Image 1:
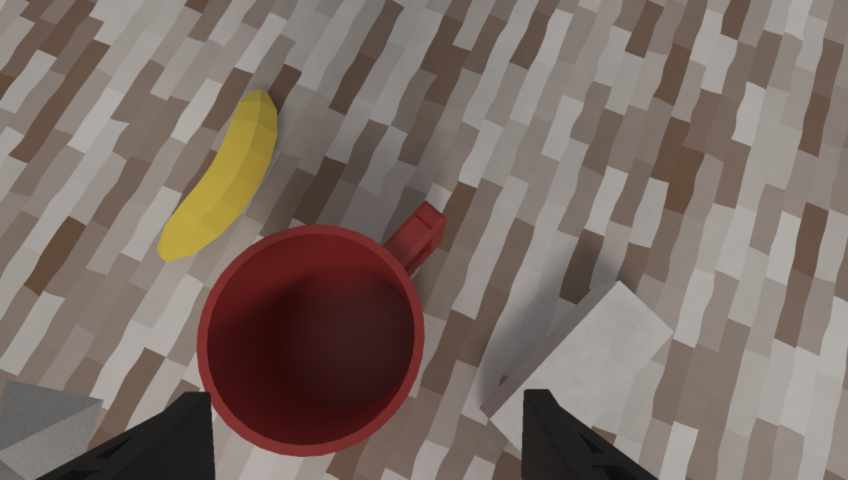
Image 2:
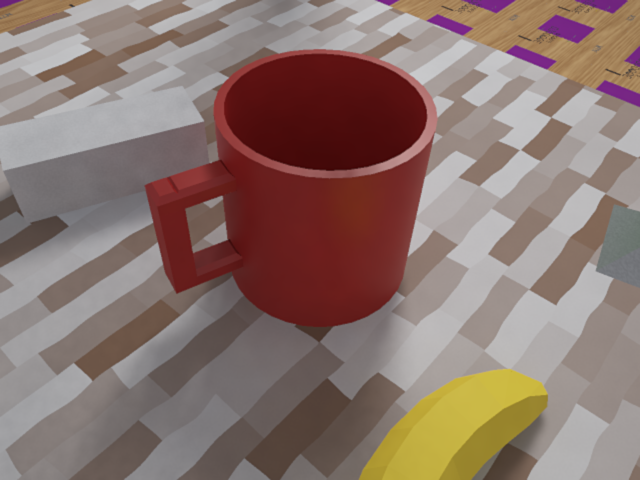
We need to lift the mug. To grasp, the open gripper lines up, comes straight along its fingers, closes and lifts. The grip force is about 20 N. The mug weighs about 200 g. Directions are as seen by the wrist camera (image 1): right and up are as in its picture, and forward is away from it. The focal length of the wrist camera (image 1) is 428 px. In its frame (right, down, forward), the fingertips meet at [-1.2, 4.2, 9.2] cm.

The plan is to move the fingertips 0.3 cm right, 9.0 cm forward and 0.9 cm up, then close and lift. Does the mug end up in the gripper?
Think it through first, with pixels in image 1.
Open fingertips: [324, 318] and [479, 318]
Their height above the table: 4.8 cm
Way in: clear.
The fingers overlap it by 3.6 cm from their tips.
Width at the pads: 0.6 cm
Once gripped, the pads press on it about 10° from head-on.
Weight: about 200 g
Center of mass: [344, 325]
The pads can hold that.
Answer: Yes

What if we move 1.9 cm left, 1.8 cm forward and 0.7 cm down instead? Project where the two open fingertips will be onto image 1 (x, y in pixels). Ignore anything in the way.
[172, 433] and [431, 431]

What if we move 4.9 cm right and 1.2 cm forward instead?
[439, 414] and [710, 411]
